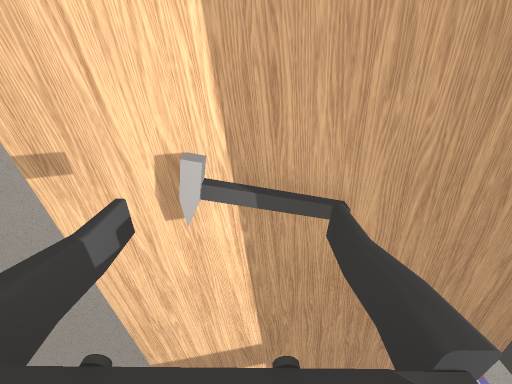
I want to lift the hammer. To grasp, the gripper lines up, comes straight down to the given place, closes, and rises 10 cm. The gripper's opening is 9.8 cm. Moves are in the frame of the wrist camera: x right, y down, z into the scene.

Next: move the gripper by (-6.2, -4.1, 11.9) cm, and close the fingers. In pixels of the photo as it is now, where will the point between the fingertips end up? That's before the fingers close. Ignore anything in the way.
(183, 165)

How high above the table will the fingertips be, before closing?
1.4 cm

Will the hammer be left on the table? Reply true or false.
false

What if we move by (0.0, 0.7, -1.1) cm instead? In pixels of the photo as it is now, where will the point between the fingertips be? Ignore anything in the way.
(227, 238)

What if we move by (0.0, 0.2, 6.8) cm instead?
(240, 211)

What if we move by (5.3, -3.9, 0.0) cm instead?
(338, 139)

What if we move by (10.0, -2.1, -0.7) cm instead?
(445, 174)

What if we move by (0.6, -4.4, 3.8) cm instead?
(245, 145)

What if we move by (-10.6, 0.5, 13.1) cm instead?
(146, 208)

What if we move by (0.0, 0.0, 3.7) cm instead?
(237, 212)

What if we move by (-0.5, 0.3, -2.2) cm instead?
(210, 233)
